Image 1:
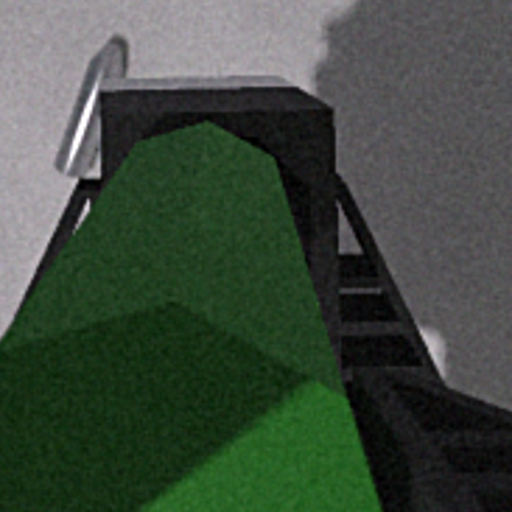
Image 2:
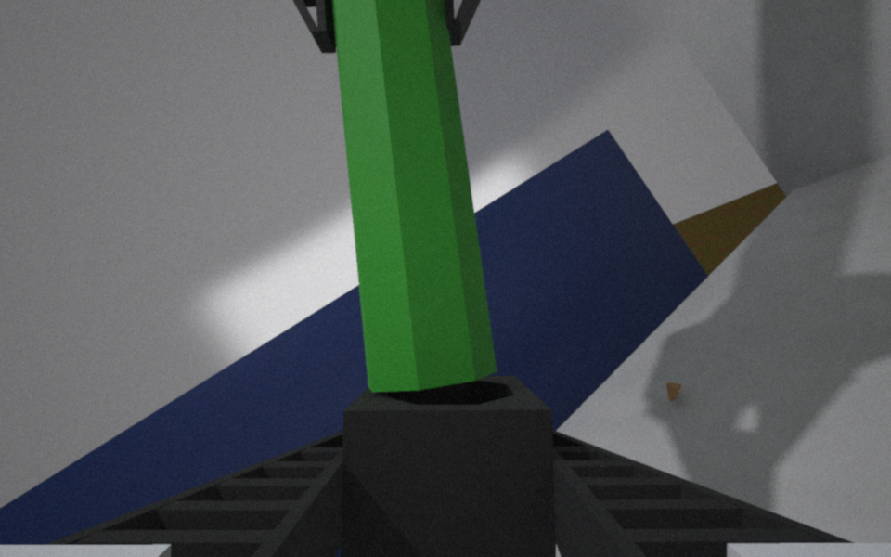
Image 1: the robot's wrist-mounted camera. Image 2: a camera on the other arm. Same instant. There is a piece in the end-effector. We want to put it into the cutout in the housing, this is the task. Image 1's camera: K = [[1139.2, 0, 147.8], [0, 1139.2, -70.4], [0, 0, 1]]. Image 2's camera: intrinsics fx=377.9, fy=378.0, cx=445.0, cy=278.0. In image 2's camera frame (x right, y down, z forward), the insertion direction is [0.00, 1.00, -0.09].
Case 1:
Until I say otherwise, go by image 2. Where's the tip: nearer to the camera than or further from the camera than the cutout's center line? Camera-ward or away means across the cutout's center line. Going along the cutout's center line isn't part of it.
Further
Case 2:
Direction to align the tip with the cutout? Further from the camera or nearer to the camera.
Nearer
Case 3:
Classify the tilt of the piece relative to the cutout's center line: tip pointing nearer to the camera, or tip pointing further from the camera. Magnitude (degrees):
Nearer, 3°
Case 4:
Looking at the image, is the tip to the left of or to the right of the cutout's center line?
Left
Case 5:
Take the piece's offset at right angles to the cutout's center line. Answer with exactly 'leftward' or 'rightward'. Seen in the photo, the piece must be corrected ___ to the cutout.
rightward
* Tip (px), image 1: [198, 219]
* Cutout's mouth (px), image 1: [220, 229]
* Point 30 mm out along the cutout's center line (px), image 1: [248, 286]
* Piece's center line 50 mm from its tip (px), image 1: [185, 307]
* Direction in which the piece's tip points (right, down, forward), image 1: [0.07, 0.07, 1.00]
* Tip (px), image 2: [431, 379]
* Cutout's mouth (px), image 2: [447, 389]
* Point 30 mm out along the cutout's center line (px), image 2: [446, 252]
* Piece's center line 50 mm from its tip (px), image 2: [406, 166]
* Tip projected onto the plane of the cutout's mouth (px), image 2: [431, 387]
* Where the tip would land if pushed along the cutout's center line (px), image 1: [197, 216]
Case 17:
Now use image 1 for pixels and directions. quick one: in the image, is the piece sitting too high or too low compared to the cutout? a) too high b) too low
a
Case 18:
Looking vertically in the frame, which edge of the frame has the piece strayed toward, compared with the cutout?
The top edge
